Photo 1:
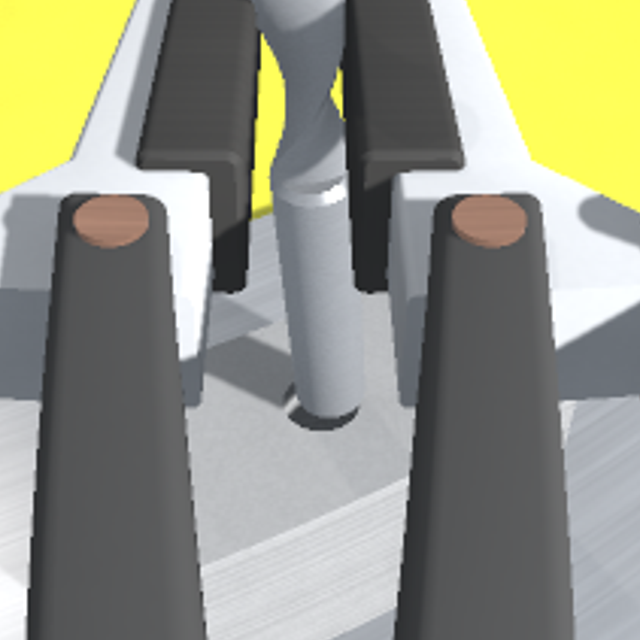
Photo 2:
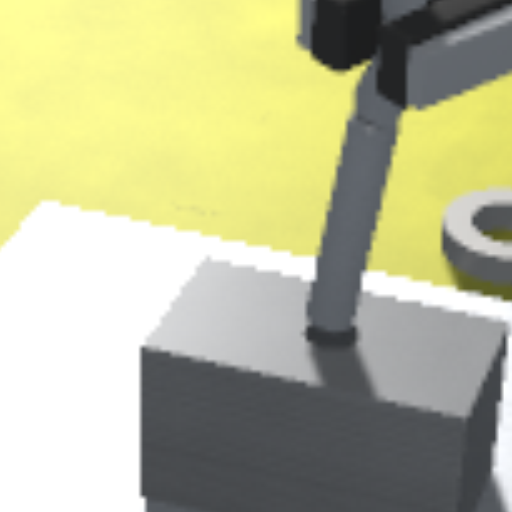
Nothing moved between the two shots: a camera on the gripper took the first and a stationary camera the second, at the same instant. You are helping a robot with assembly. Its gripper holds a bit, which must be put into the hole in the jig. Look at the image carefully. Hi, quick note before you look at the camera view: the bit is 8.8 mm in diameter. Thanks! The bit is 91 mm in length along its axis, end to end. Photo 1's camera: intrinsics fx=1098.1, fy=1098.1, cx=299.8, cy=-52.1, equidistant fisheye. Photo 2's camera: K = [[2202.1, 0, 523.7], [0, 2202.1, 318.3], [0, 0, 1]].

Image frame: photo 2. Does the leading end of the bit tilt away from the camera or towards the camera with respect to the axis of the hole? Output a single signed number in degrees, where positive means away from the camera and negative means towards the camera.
-3

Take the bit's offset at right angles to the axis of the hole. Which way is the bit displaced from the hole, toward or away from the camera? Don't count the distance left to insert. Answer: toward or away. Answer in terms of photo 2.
away

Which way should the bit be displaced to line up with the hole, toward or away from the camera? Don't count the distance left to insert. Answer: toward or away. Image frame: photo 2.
toward

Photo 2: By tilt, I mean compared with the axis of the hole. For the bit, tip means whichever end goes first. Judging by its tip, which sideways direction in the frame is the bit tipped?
Left

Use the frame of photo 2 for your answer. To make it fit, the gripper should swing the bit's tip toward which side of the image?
Right

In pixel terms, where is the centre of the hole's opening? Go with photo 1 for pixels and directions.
(321, 402)

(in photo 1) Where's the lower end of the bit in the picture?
(330, 392)

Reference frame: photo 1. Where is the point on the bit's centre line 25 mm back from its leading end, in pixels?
(320, 270)

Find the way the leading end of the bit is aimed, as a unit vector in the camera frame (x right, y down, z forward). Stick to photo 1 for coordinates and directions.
[0.07, 0.83, 0.55]

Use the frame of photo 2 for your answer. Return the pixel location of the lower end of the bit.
(328, 321)

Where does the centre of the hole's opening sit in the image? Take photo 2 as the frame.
(332, 334)

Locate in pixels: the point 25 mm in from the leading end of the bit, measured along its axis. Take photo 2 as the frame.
(356, 200)

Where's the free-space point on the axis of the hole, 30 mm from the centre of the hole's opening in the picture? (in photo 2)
(341, 189)

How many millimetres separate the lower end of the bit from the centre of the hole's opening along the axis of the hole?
2 mm

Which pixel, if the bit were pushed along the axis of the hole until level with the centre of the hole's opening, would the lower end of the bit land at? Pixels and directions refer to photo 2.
(327, 331)

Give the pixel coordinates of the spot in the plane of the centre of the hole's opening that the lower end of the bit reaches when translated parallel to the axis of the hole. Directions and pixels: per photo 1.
(330, 402)

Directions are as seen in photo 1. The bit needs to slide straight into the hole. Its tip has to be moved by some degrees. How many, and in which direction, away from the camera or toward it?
8 degrees, toward the camera.

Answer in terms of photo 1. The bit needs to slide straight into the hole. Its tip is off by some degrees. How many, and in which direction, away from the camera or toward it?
8 degrees, away from the camera.
